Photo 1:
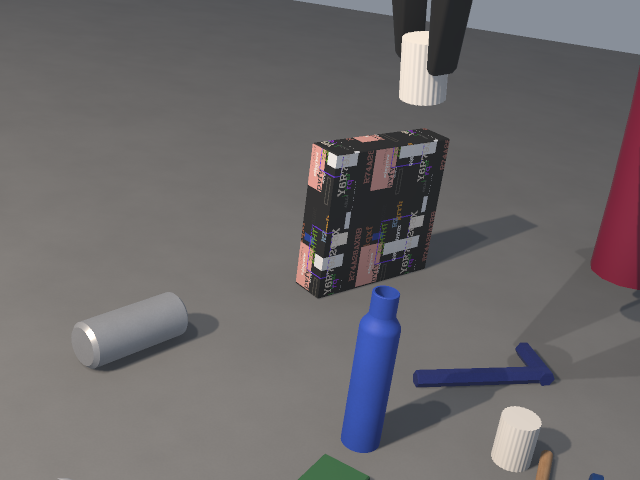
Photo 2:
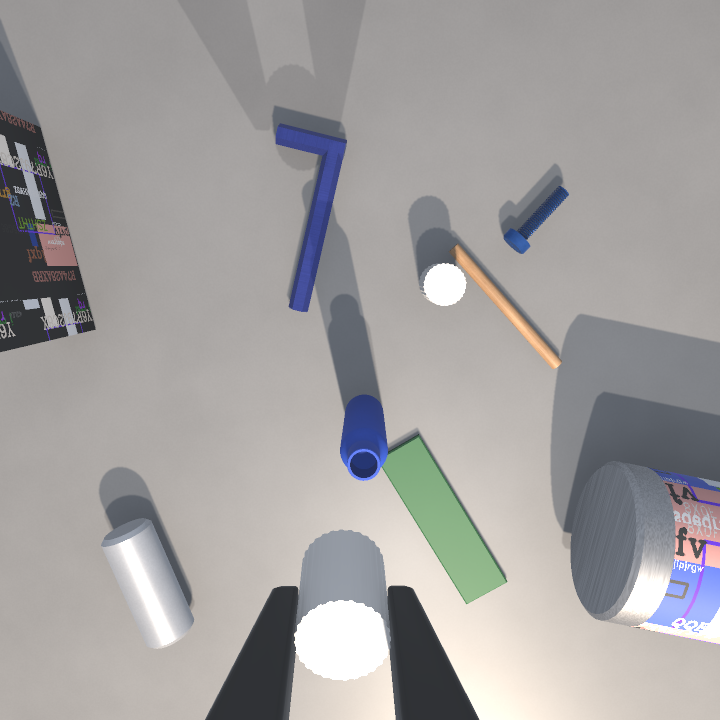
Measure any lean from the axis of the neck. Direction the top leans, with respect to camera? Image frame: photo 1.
Toward the camera.

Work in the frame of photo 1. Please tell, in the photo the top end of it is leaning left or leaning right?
left

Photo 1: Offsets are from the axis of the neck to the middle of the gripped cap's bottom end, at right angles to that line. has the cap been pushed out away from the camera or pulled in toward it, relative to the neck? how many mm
pushed out away from the camera, 5.4 mm

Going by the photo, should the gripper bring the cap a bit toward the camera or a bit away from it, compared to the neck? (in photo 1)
A bit toward the camera, 5.4 mm.
